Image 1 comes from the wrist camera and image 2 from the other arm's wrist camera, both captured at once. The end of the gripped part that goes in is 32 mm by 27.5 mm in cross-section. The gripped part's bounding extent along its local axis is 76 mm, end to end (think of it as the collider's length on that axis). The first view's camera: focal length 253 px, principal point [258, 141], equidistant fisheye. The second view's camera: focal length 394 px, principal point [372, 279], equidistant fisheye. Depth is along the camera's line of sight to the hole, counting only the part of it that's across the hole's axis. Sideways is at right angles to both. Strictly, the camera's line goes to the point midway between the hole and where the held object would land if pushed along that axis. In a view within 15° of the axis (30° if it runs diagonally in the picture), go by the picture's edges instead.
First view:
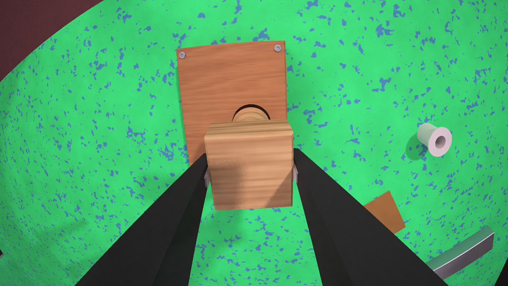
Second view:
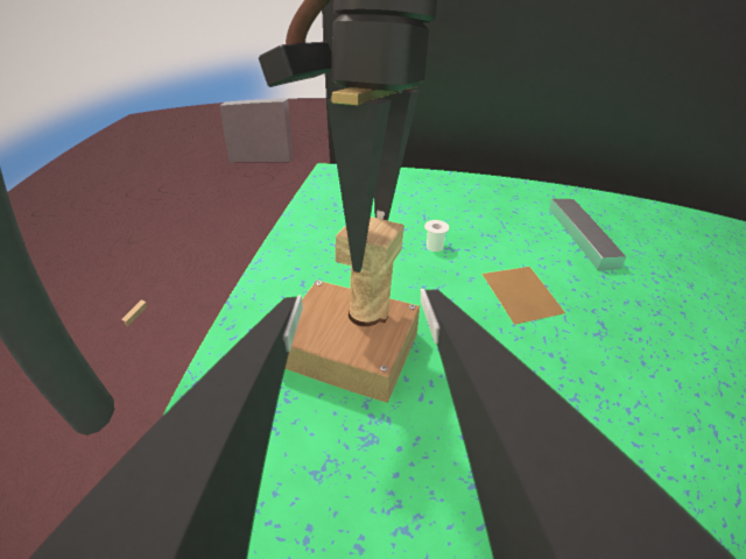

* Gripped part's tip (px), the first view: [250, 125]
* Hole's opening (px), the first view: [251, 123]
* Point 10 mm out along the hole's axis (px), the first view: [249, 126]
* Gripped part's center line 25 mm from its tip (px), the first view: [250, 137]
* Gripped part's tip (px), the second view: [366, 311]
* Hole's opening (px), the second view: [365, 314]
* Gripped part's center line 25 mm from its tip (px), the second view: [367, 286]
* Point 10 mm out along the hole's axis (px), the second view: [365, 305]
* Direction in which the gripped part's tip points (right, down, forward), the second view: [-0.06, 0.82, 0.57]
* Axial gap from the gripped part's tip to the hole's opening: 4.0 mm
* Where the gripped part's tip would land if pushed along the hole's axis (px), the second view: [366, 314]
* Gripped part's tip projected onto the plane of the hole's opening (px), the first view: [251, 124]

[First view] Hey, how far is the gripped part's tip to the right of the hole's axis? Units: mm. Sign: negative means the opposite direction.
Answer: 0.3

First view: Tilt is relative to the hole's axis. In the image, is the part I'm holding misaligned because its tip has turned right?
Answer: No

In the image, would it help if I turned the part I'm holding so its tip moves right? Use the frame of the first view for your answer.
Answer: Yes

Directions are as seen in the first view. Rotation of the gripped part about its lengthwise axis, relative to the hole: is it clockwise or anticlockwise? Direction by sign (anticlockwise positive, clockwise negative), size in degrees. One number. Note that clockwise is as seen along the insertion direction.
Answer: 0

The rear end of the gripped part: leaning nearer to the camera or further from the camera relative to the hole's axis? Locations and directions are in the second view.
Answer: Further

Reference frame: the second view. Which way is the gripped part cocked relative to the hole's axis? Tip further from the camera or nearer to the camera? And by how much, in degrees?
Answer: 5 degrees nearer

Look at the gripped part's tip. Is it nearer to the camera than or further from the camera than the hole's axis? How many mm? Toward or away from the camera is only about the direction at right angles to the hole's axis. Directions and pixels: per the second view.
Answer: 0.3 mm nearer

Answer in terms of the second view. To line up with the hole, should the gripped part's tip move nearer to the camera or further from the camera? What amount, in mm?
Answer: 0.3 mm further
